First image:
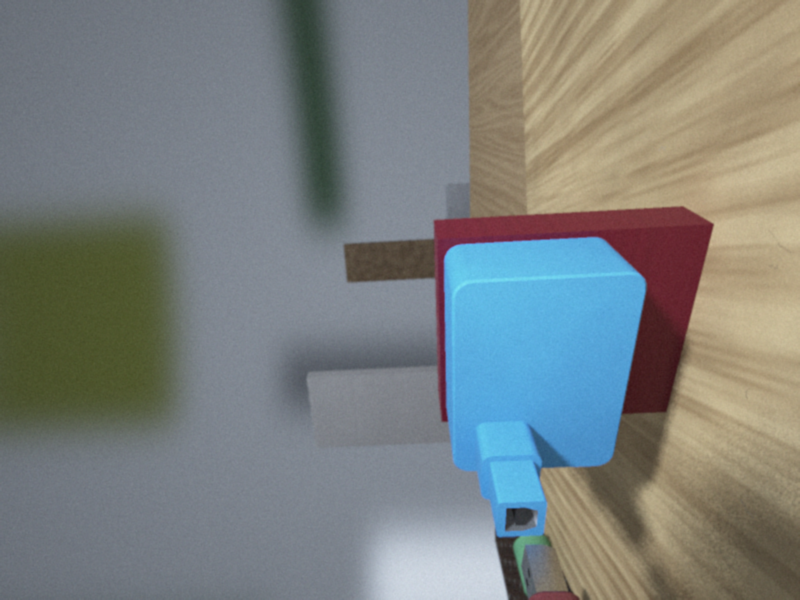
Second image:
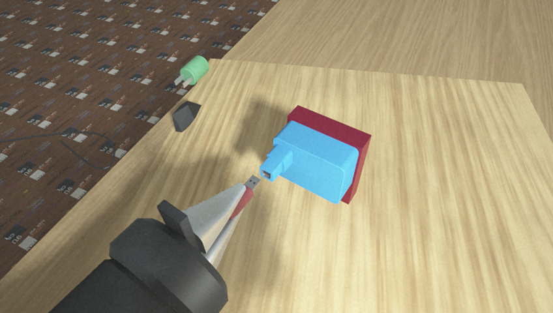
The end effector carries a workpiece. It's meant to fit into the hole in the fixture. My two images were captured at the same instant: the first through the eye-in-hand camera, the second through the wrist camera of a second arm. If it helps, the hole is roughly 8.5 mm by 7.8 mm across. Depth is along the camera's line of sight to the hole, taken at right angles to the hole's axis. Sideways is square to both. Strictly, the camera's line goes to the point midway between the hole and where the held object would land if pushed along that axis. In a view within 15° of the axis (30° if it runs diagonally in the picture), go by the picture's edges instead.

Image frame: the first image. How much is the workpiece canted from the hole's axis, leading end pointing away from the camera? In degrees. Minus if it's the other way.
0

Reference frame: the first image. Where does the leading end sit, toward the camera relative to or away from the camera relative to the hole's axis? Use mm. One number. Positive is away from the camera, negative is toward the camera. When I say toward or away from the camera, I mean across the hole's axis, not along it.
5

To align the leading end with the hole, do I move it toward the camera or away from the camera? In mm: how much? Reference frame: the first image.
toward, 5 mm

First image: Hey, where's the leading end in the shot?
(538, 554)

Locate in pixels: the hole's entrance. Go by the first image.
(521, 519)

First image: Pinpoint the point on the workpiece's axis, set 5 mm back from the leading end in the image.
(543, 575)

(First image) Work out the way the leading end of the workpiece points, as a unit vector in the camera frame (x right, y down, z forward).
[0.01, -0.47, 0.88]

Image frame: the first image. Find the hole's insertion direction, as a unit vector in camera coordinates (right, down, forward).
[0.00, -0.47, 0.88]

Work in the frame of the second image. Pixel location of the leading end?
(257, 179)

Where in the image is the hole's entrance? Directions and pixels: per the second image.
(266, 174)

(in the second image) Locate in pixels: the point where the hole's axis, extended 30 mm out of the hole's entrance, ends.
(242, 201)

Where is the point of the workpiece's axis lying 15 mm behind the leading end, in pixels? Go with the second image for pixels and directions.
(245, 192)

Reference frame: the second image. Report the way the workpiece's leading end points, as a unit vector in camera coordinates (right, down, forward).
[0.56, -0.62, 0.54]

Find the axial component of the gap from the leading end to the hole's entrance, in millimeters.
6 mm

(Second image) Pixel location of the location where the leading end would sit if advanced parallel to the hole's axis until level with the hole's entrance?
(261, 174)

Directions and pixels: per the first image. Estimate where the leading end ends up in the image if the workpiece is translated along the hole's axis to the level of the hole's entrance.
(531, 531)

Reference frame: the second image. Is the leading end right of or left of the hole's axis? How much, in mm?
left, 3 mm
